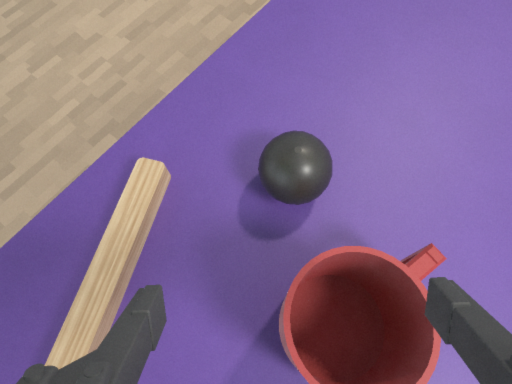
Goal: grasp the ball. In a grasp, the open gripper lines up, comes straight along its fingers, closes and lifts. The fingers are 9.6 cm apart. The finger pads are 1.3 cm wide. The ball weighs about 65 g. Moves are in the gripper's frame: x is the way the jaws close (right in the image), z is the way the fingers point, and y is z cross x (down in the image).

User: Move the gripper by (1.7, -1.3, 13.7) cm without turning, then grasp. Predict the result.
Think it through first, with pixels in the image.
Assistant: Open fingertips: (234, 174) and (365, 170)
Their height above the table: 5.0 cm
Way in: clear.
The fingers overlap it by 0.5 cm from their tips.
They meet a corner or a slope.
That's too steep for friction to hold.
Answer: It slips out of the fingers as they lift.
